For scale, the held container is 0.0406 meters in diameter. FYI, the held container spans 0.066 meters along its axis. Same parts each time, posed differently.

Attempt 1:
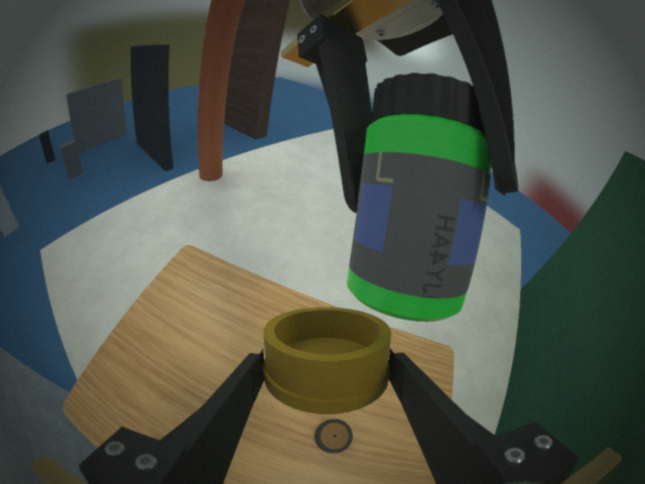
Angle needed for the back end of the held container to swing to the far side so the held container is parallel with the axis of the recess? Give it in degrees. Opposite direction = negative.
6
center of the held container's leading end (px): (404, 295)
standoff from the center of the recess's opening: 0.0217 m

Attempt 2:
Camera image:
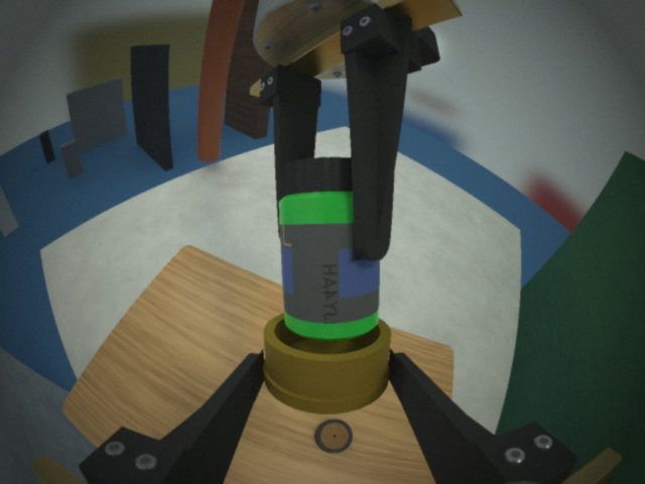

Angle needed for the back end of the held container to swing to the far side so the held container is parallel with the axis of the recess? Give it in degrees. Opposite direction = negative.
0
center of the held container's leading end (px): (331, 322)
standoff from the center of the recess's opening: 0.0020 m

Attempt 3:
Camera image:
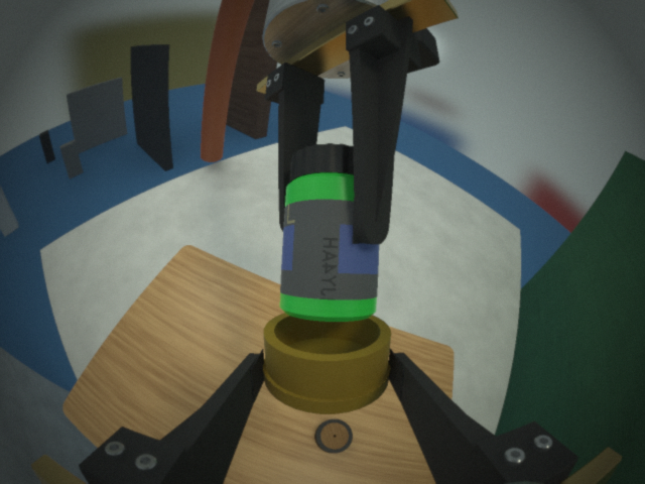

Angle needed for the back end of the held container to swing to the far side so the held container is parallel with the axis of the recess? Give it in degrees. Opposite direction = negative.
-11
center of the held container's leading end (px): (327, 312)
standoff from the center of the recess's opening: 0.0075 m
